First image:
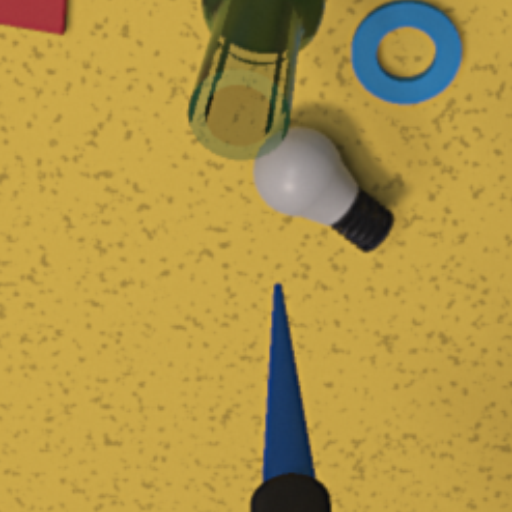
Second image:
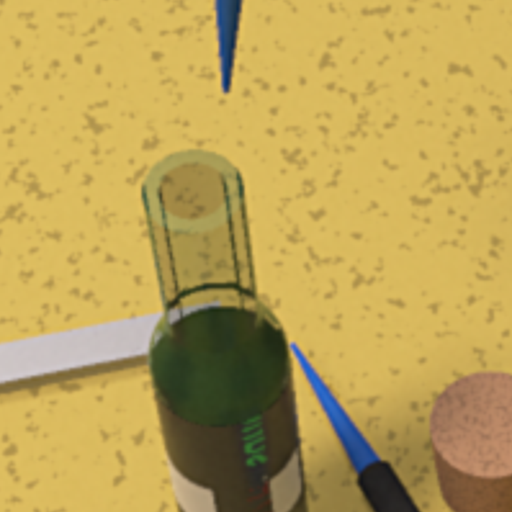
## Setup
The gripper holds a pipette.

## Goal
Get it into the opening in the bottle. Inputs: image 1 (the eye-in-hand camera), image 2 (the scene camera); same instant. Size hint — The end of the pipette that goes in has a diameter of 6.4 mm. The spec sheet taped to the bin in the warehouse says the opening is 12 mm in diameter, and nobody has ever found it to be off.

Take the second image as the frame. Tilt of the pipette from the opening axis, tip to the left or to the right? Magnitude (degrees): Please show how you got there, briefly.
Tip at [226, 90]
20 mm back along its center line: [228, 9]
If it were straight, that would be at [215, 9]
The difference has a component of 12.7 px to the right
At about 6.55 px/mm, that's 12.7 / 6.55 = 1.9 mm
Its rear end leans asin(1.9 / 20) = 5° that way, so its tip points to the left
So: Left, 5°
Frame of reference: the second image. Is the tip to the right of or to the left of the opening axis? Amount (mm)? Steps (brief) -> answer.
Tip at [226, 90], opening at [192, 190]
Gap along the axis ≈ 38.1 mm
Pushed straight in, it lands at [244, 227]
Its miss has a component of 45.6 px to the right
Scale that way ≈ 5.78 px/mm
Offset = 45.6 / 5.78 = 7.9 mm
So: Right, 7.9 mm
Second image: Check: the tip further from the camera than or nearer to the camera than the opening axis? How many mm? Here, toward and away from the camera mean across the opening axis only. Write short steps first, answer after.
The second image: tip at [226, 90], opening at [192, 190]
The first image: tip at [277, 286], opening at [239, 115]
Let g be the gap along the axis, d the offset away from the second image's camera, and s the offset to the right in the second image
s ≈ 7.9 mm
In the second image it looks 15.0 mm out along the axis: 0.59 g + 0.81 d - 0.01 s = 15.0
In the first image it looks 22.8 mm out along the axis: 0.47 g - 0.83 d - 0.31 s = 22.8
Solving: g = 37.9 mm, d = -9.0 mm
So: Nearer, 9.0 mm
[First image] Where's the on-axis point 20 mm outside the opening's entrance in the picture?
[226, 174]
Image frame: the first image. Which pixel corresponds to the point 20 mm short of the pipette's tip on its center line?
[283, 382]
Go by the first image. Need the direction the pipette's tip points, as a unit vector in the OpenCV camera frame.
[-0.09, -0.45, 0.89]
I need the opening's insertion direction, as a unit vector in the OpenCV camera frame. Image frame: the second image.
[-0.01, 0.46, 0.89]
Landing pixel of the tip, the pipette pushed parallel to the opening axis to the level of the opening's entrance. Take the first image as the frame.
[291, 155]
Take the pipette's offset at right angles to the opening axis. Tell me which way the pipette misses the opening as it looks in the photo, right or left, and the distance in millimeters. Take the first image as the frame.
Right, 10.2 millimeters
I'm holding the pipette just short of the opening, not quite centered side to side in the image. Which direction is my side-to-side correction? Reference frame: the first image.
Leftward.
